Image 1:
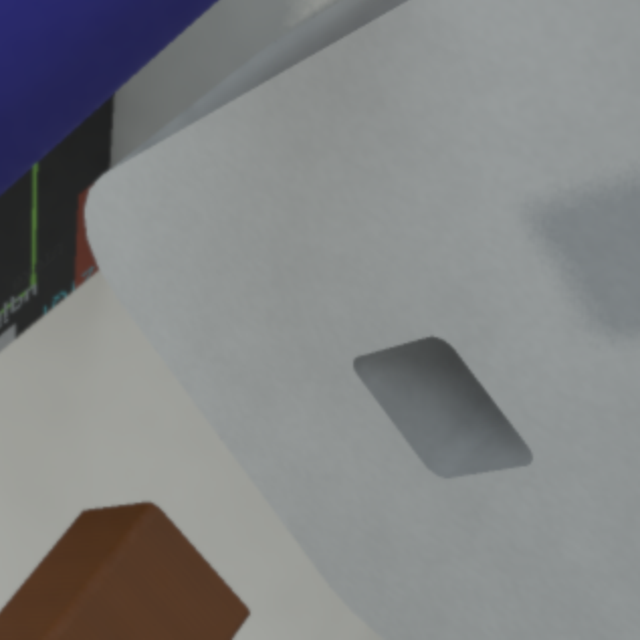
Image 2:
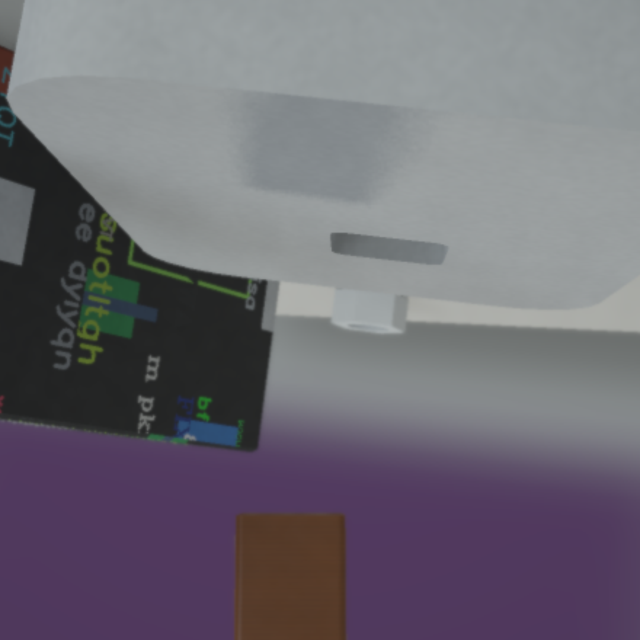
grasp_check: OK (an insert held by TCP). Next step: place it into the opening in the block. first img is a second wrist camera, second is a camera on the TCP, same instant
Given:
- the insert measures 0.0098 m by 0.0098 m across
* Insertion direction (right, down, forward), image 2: [0.12, -0.97, 0.21]
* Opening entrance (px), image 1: (439, 409)
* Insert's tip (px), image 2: (291, 514)
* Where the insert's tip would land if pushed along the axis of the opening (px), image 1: (389, 340)
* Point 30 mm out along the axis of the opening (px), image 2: (352, 571)
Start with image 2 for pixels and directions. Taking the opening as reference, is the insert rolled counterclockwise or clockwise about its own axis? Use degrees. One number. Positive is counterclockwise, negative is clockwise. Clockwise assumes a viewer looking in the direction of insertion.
-2
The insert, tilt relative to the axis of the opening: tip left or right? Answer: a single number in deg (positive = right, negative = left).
-7
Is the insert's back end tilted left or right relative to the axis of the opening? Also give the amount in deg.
Right, 7°
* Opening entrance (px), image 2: (388, 249)
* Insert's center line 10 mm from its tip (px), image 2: (290, 628)
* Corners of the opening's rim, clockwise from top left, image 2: (329, 231), (450, 244), (441, 266), (331, 253)
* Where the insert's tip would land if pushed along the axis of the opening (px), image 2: (324, 241)
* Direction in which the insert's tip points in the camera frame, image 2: [0.00, -0.98, 0.22]
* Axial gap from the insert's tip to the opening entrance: 25.7 mm
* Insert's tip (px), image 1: (163, 561)
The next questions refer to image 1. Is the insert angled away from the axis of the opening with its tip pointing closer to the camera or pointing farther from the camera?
Closer
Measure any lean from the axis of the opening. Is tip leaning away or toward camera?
toward
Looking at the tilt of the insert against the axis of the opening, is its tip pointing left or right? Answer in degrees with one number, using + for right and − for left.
-7
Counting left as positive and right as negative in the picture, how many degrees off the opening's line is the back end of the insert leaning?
-7°
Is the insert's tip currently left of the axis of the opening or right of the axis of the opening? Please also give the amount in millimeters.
Left, 5.7 mm
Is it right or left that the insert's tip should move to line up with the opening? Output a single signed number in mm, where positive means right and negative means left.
5.7
